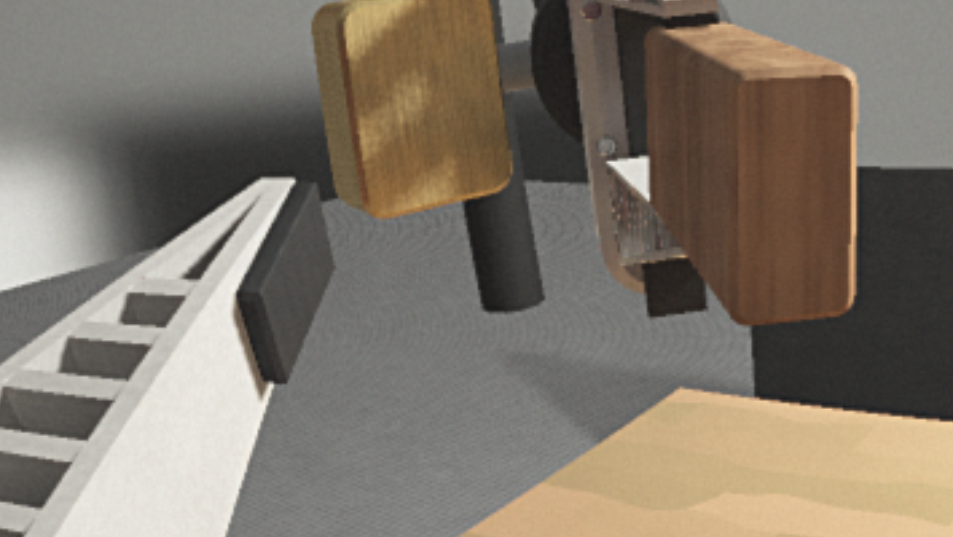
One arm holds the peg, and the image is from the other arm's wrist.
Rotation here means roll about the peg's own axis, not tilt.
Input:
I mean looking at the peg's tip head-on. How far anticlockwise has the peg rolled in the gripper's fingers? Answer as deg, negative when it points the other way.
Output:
-4
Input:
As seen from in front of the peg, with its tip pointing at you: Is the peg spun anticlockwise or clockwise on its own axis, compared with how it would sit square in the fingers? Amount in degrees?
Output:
4 degrees clockwise
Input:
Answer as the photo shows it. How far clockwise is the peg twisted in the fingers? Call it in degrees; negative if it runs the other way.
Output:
+4
